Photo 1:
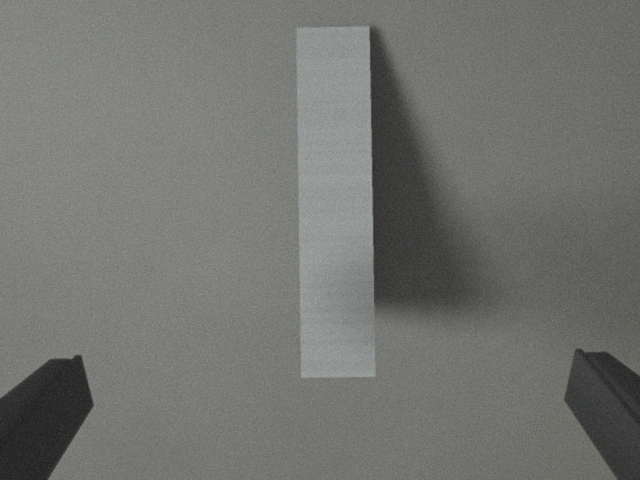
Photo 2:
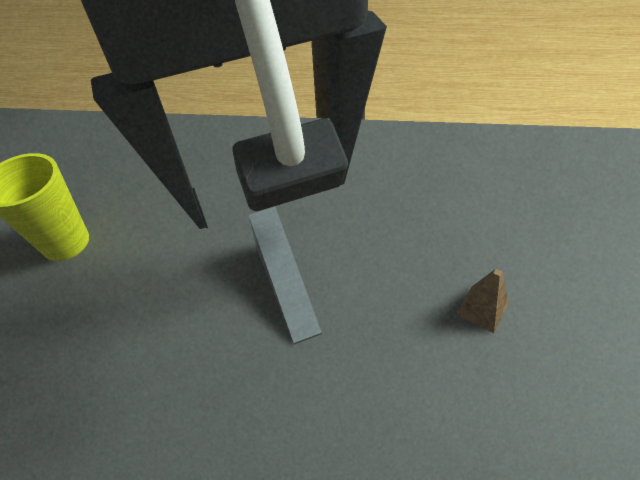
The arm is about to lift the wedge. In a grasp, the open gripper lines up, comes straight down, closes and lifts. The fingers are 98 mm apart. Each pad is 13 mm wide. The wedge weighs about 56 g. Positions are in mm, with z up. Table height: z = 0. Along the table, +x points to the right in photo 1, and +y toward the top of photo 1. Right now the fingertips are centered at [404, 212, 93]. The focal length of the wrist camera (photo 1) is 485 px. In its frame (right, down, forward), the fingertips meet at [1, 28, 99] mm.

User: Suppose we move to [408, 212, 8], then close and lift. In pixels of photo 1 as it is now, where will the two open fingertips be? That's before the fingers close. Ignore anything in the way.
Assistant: [202, 229] and [469, 225]

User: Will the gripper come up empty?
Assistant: No
